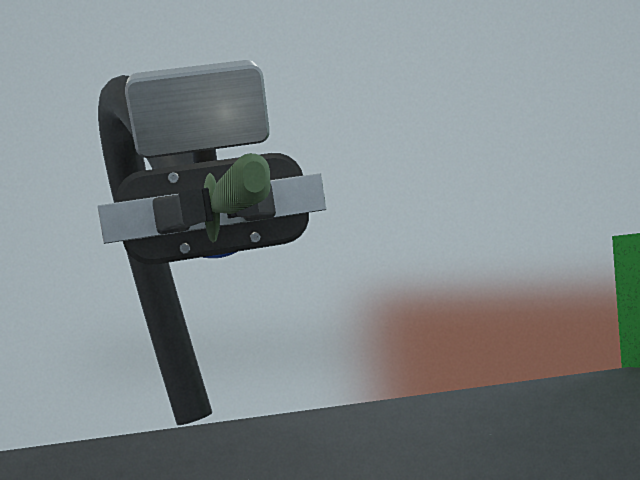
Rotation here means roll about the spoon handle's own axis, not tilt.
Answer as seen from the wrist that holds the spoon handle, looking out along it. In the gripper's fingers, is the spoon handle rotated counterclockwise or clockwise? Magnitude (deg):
Counterclockwise, 6 degrees
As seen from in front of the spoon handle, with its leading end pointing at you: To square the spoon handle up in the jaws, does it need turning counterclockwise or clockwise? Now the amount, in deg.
Counterclockwise, 6 degrees
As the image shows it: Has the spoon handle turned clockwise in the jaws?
Yes
